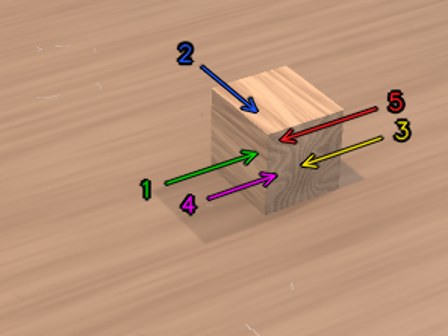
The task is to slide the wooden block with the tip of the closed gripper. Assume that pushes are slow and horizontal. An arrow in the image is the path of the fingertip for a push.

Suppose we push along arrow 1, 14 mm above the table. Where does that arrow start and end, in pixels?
From (166, 183) to (255, 153)

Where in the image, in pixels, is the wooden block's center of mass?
(275, 138)

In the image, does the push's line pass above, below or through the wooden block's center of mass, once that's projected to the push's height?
Through it

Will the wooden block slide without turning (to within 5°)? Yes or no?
Yes
